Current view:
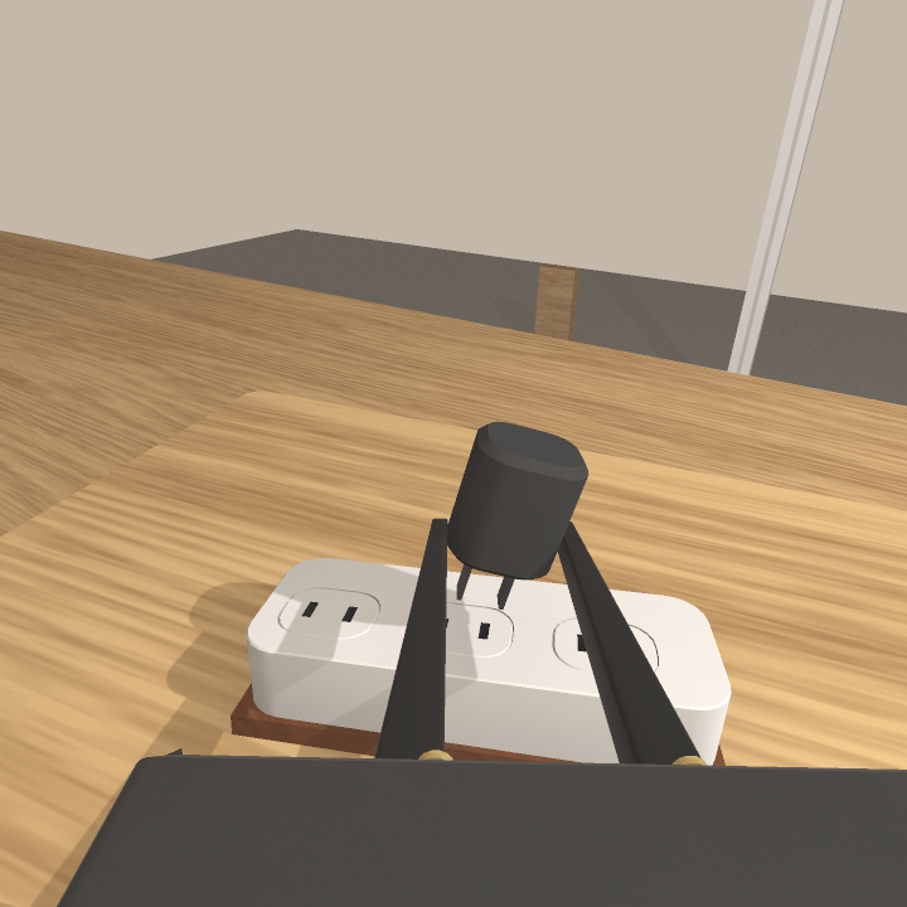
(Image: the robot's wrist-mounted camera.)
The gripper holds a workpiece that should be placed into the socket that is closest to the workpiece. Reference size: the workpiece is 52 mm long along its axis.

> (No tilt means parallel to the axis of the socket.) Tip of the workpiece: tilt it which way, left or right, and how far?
14° to the right
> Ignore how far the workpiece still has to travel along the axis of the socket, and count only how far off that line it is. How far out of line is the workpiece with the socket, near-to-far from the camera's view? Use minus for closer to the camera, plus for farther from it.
+1 mm
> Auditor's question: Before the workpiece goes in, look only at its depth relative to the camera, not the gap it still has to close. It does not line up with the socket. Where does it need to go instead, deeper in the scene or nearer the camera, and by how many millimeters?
Nearer the camera, 1 mm
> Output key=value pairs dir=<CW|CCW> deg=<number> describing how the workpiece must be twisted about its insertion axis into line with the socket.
dir=CW deg=9
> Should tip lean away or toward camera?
toward
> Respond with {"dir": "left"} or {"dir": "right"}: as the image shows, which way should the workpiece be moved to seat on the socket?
{"dir": "left"}
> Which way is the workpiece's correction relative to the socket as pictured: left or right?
Left
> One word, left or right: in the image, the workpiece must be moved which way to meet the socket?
left
